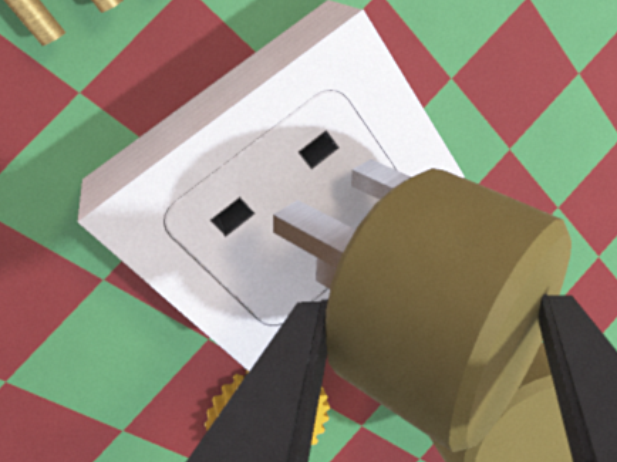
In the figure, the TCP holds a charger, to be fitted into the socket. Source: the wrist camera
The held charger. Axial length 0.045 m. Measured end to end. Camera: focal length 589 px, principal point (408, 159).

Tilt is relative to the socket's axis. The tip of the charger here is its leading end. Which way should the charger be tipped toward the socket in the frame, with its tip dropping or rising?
dropping
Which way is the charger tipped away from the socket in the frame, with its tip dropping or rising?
rising
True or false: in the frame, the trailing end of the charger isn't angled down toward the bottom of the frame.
False
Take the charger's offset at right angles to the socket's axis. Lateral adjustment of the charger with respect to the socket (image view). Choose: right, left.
Left
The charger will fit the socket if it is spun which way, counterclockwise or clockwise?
counterclockwise
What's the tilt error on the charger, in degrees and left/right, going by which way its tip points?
30.4° left
